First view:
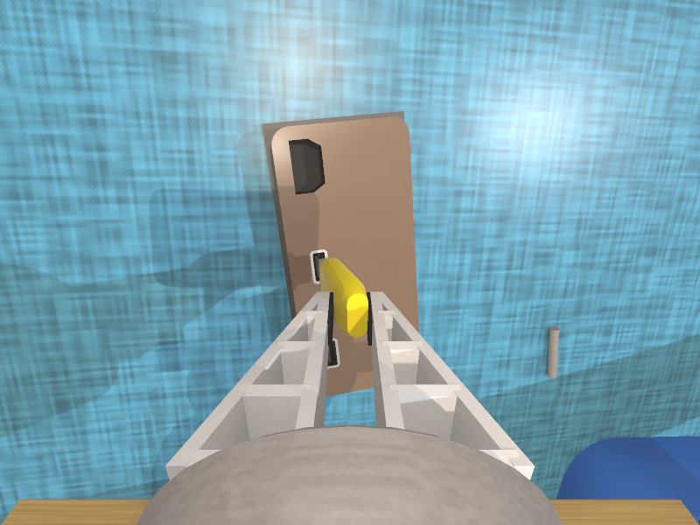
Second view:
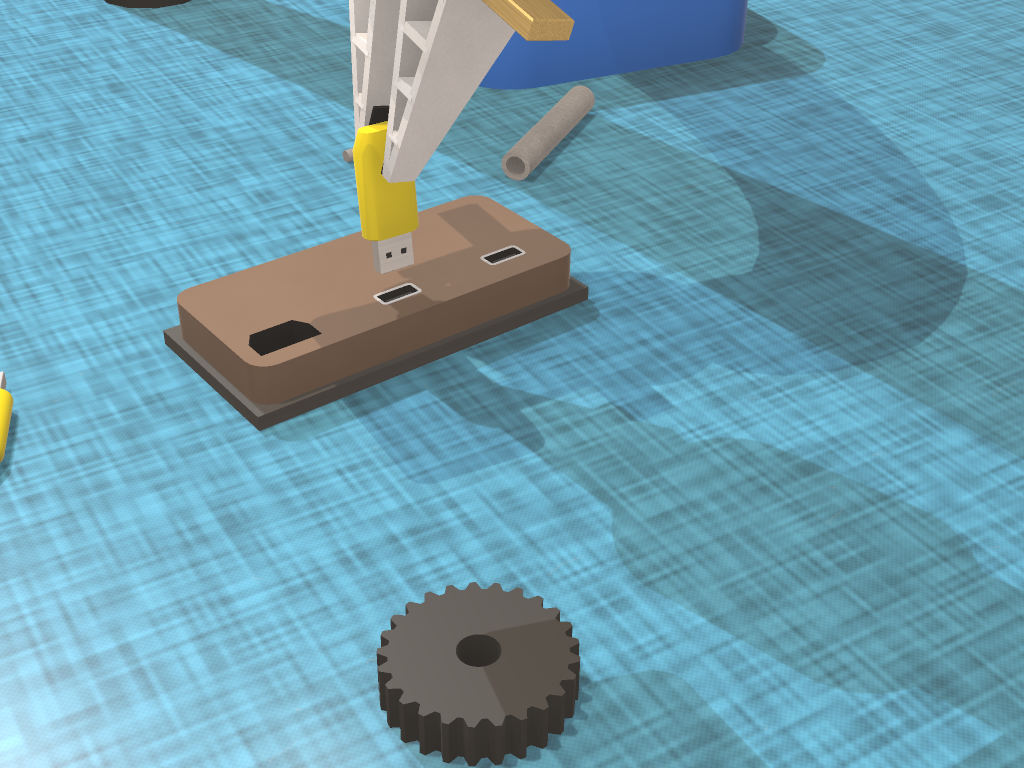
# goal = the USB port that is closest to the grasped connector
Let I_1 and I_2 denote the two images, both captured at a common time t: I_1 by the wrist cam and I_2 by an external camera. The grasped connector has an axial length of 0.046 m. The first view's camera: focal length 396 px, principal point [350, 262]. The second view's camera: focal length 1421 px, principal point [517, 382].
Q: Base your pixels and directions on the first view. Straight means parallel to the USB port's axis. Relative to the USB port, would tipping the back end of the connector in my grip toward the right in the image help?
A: No
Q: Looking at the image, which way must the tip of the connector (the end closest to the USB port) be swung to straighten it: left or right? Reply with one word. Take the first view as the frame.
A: right
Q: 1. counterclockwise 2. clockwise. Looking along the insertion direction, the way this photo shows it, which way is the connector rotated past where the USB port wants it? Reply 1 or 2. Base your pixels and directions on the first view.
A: 2
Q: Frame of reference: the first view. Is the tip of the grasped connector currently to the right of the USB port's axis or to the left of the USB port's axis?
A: Right
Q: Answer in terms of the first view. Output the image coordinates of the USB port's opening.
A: [320, 266]
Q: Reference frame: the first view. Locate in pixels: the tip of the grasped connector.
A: [324, 272]
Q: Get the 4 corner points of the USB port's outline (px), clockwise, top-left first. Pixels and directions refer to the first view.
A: [312, 253], [324, 251], [327, 279], [315, 281]
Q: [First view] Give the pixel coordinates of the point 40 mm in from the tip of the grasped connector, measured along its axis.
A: [352, 308]
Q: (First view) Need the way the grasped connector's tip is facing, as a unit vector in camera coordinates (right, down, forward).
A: [-0.28, -0.26, 0.93]
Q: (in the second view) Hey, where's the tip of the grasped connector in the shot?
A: [394, 267]
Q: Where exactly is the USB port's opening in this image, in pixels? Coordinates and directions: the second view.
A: [397, 293]
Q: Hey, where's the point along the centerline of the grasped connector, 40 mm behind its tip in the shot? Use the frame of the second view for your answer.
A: [382, 145]
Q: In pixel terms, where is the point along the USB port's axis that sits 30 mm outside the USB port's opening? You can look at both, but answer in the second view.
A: [394, 208]
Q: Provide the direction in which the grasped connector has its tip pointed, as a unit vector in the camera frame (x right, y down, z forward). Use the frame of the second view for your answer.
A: [0.05, 0.87, 0.49]
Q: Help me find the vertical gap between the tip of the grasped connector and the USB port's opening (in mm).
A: 9.3 mm
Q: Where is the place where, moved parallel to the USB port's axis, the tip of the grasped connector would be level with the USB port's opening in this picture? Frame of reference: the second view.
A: [395, 292]
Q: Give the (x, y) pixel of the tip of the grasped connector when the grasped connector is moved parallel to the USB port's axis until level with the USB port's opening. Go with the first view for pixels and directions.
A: [321, 266]
